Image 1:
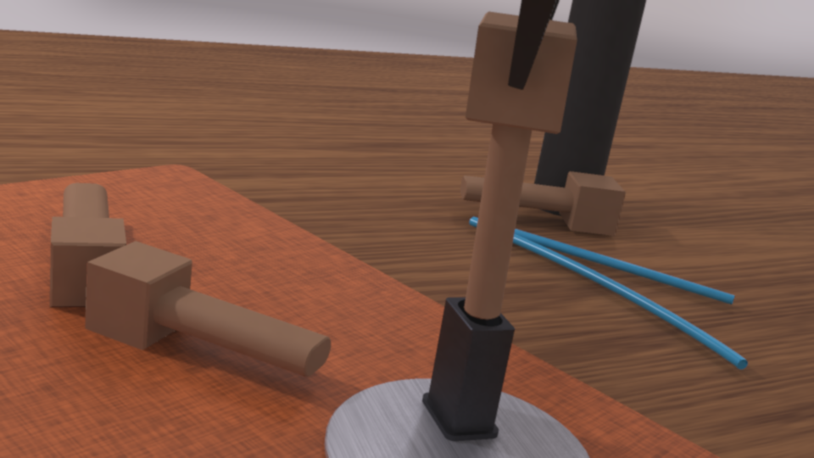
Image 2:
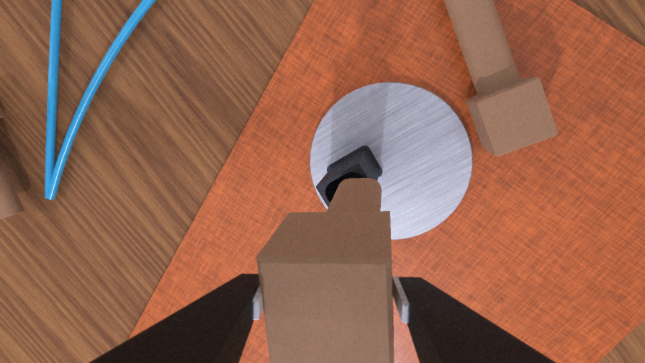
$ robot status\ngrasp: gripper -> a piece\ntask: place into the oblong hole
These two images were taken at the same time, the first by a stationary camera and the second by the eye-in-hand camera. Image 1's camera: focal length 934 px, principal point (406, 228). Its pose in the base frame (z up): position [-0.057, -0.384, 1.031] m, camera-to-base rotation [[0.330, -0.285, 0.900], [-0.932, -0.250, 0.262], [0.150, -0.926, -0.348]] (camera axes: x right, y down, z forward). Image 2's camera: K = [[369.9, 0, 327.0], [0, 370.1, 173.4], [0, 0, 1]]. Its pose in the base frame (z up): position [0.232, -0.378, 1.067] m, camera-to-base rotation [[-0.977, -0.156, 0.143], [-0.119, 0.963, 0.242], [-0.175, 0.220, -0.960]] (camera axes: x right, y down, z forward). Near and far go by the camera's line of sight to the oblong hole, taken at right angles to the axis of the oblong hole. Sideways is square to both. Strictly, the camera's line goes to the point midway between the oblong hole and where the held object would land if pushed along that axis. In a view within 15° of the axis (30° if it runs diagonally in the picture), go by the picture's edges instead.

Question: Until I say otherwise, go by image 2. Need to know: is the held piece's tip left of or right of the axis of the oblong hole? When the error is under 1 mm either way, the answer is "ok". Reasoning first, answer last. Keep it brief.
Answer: Tip at (359, 190), oblong hole at (345, 188)
Gap along the axis ≈ 6.1 mm
Pushed straight in, it lands at (360, 187)
Its miss has a component of 13.4 px right
Scale that way ≈ 2.0 px/mm
Offset = 13.4 / 2.0 = 6.7 mm
Final answer: right

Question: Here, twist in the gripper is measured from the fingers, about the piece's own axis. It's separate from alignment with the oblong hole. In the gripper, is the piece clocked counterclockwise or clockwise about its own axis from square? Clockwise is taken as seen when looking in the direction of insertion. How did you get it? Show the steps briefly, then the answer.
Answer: Across its tip, its midline runs from (339, 191) to (380, 190)
Square in the fingers, that would run from (339, 189) to (380, 191)
So it's rolled about 5° counterclockwise
Final answer: counterclockwise

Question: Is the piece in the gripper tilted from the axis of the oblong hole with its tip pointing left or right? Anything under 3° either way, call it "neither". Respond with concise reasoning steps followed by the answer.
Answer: Tip at (359, 190)
50 mm back along its center line: (348, 231)
If it were straight, that would be at (346, 227)
The difference has a component of 3.6 px right
At about 2.84 px/mm, that's 3.6 / 2.84 = 1.3 mm
Its back end leans asin(1.3 / 50) = 1° that way, so its tip points left
Final answer: neither

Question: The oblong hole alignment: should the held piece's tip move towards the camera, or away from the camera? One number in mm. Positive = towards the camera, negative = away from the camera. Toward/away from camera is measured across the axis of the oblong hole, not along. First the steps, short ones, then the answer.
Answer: Image 2: tip at (359, 190), oblong hole at (345, 188)
Image 1: tip at (483, 306), oblong hole at (479, 312)
Let g be the gap along the axis, d the offset away from image 2's camera, and s the offset to the right in image 2
s ≈ 6.7 mm
In image 2 it looks -2.3 mm out along the axis: 0.29 g + 0.96 d - 0.06 s = -2.3
In image 1 it looks 2.3 mm out along the axis: 0.91 g + 0.17 d - 0.38 s = 2.3
Solving: g = 6.0 mm, d = -3.8 mm
Final answer: -3.8

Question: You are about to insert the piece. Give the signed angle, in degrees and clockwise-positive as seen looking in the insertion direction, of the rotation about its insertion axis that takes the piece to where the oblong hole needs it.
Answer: -28°

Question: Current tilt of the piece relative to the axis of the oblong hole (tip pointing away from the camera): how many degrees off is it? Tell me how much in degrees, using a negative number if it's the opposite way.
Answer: -1

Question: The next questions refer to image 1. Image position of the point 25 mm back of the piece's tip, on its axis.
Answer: (493, 241)

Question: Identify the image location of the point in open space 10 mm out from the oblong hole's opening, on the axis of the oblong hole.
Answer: (484, 287)

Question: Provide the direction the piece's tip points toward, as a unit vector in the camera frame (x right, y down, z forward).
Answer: [-0.12, 0.93, 0.36]

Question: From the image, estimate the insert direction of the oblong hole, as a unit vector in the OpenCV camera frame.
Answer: [-0.15, 0.93, 0.35]

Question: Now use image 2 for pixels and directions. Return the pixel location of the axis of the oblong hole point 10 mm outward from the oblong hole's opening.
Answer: (342, 194)

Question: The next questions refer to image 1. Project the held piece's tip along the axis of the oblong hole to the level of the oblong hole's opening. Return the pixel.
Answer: (480, 321)

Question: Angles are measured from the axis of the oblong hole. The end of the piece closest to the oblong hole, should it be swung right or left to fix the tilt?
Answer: It should be swung left.

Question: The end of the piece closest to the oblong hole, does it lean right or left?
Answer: It leans right.
